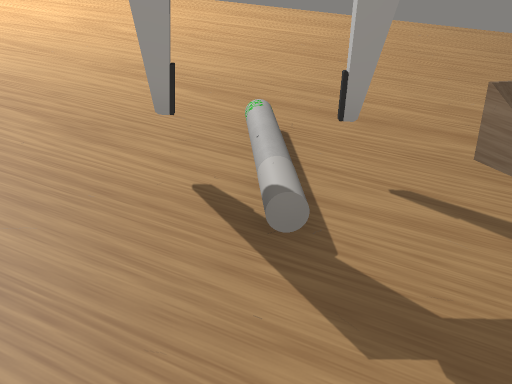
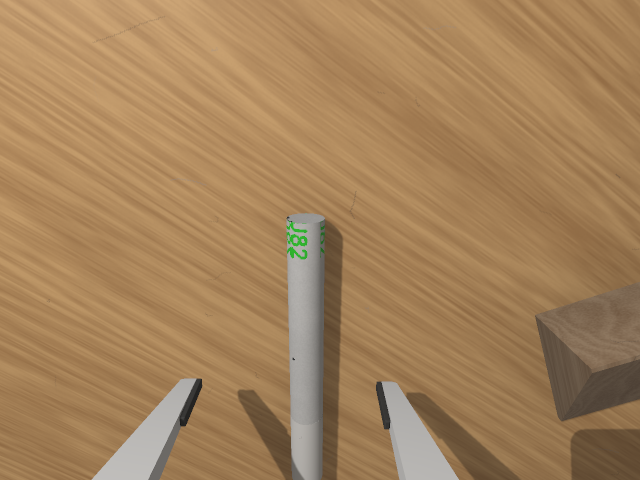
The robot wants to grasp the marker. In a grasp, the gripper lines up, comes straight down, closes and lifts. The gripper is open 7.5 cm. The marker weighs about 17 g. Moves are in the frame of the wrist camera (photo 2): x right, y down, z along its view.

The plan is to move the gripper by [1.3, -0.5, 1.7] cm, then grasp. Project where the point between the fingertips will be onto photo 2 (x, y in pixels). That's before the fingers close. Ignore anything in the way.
[320, 359]

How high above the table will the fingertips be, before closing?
0.6 cm

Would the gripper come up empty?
No
